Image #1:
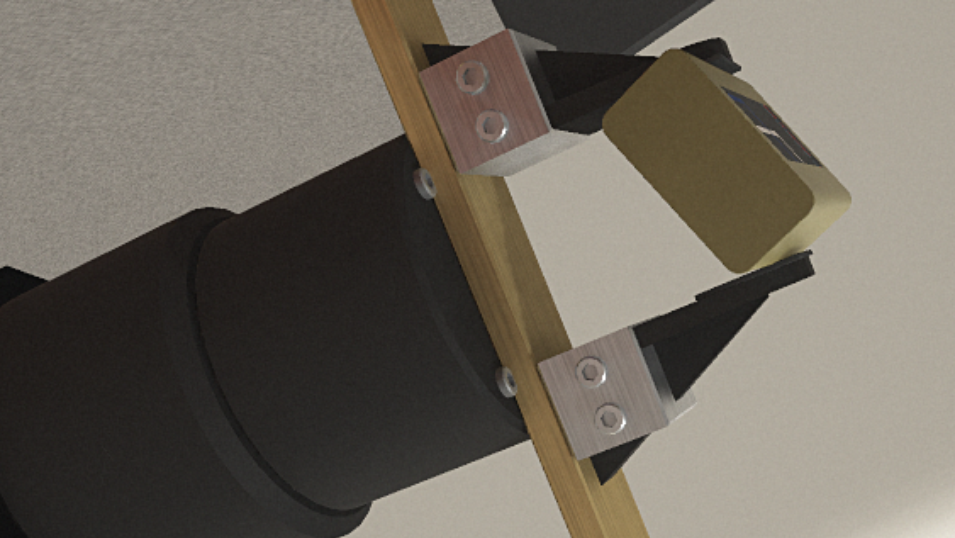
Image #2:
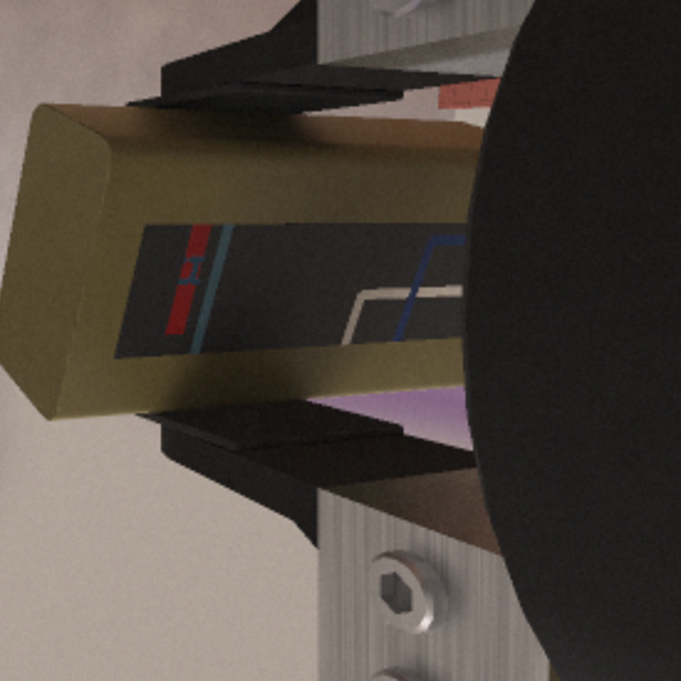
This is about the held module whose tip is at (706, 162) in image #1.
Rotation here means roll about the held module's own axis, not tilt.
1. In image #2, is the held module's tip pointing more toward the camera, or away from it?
Away
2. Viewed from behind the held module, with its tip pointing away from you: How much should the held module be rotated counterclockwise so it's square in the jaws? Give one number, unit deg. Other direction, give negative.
21
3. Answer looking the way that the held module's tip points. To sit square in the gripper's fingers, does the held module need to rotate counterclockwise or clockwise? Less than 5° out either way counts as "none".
Counterclockwise
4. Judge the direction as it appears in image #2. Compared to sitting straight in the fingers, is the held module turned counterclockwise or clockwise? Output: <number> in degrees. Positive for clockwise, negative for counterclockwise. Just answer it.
21
